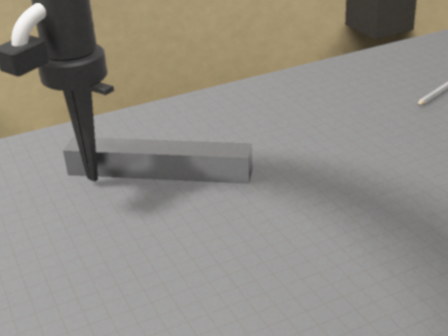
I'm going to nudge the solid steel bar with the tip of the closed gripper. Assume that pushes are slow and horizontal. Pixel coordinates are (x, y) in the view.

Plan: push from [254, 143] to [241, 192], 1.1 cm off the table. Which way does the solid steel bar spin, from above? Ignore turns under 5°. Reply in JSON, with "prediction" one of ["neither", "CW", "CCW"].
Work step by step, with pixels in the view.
In the view, it goes mostly down.
The center of mass is at [158, 159].
The push's line passes right of the center of mass.
Pushing down, right of the center of mass, turns it clockwise.
Answer: {"prediction": "CW"}
